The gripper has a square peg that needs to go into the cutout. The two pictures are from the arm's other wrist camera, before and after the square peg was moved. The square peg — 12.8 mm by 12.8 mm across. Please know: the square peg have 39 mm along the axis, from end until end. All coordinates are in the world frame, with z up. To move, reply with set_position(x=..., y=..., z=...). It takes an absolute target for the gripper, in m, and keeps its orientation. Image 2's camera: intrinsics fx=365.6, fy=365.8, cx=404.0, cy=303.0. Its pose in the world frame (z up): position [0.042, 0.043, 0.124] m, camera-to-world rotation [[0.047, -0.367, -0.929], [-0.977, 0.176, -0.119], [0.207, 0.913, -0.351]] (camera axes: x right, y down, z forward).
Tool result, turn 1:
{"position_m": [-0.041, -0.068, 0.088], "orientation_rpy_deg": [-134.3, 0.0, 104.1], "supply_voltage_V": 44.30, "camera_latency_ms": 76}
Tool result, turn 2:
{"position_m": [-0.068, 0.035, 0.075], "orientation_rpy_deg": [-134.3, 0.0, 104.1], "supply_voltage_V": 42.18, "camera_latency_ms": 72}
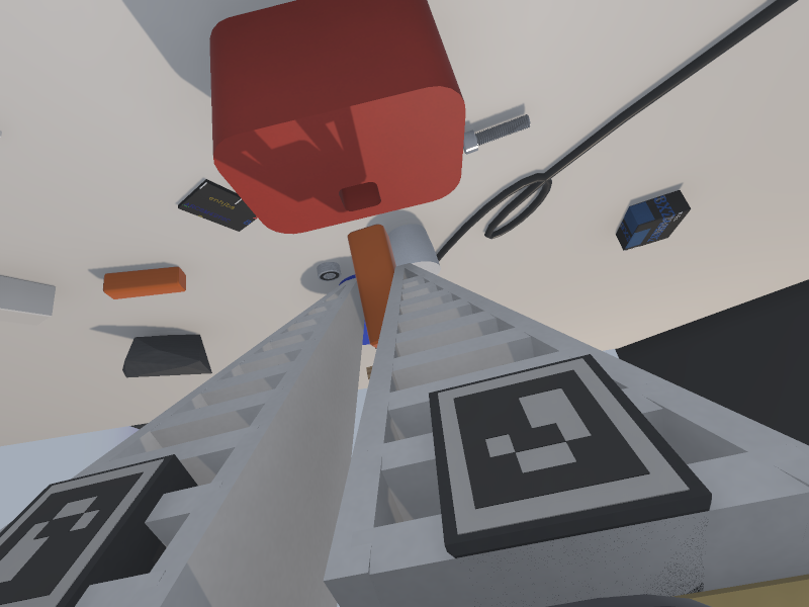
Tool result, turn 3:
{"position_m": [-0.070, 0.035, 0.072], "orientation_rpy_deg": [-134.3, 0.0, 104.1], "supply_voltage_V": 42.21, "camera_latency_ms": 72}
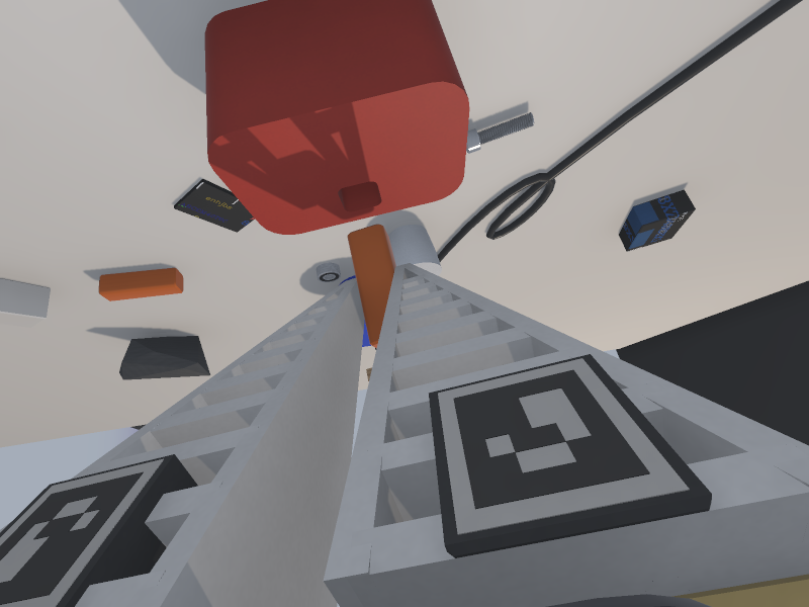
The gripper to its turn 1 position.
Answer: set_position(x=-0.041, y=-0.068, z=0.088)

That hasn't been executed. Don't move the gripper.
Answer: set_position(x=-0.070, y=0.035, z=0.072)
